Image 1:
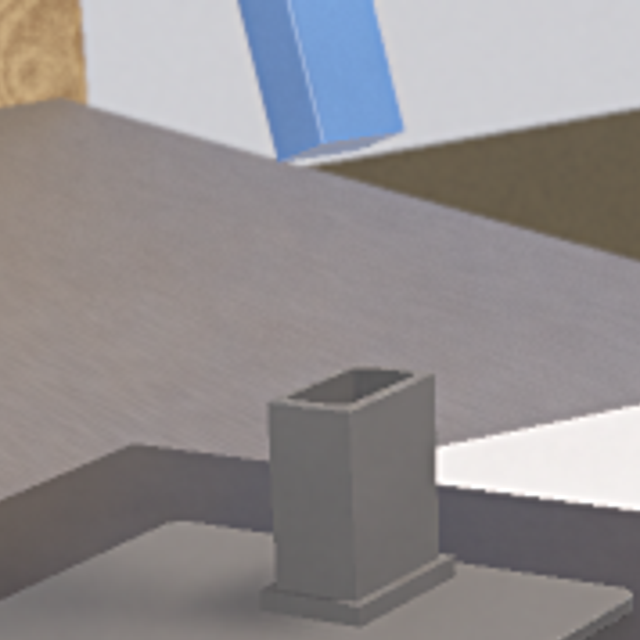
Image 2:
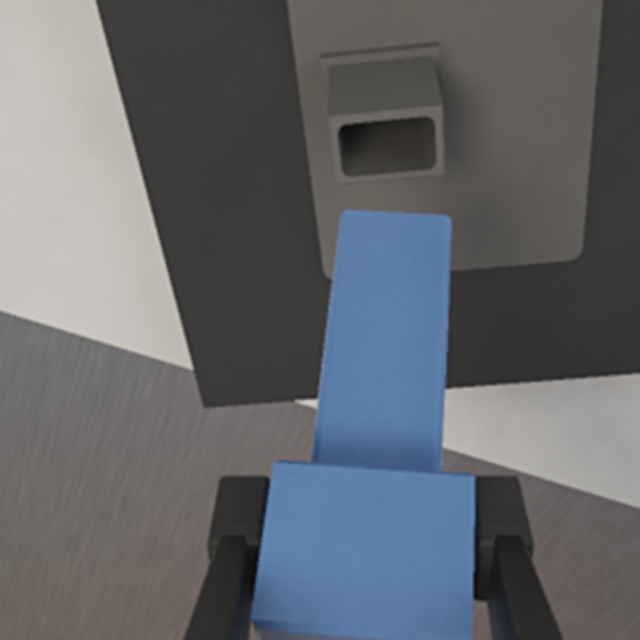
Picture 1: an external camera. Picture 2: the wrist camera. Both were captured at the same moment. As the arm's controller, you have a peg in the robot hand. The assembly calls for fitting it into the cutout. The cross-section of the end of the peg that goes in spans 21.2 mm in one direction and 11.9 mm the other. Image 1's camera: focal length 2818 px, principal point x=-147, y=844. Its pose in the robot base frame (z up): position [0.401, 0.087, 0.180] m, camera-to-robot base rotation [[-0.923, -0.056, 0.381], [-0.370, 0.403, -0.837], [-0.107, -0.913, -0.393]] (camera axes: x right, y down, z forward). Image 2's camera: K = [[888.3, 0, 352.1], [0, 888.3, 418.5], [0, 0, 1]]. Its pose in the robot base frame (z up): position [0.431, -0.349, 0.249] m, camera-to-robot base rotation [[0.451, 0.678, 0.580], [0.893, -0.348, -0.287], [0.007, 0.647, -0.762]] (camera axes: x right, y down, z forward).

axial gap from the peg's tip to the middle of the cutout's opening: 40 mm

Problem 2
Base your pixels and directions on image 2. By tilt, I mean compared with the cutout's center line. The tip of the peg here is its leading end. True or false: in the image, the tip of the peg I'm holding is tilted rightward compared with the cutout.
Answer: True
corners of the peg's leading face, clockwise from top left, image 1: x=272, y=164, x=325, y=142, x=410, y=130, x=357, y=151
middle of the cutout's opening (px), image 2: x=387, y=147
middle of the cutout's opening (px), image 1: x=351, y=386
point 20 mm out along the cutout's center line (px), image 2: x=391, y=186

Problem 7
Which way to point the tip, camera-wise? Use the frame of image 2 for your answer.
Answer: Away from the camera.

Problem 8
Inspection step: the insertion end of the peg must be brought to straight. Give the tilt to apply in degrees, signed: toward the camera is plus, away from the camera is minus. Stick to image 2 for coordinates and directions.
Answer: -19°
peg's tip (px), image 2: x=395, y=233
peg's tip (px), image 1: x=341, y=147
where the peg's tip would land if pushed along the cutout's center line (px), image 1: x=350, y=386
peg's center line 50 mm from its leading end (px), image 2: x=376, y=463
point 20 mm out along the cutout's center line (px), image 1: x=346, y=269
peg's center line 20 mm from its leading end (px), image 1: x=312, y=27
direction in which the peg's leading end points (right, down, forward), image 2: [0.08, -0.87, 0.49]
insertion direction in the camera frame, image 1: [0.11, 0.91, 0.39]
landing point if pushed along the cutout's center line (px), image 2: x=387, y=147

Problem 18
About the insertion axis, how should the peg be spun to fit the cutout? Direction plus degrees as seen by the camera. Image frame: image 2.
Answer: CCW 5°
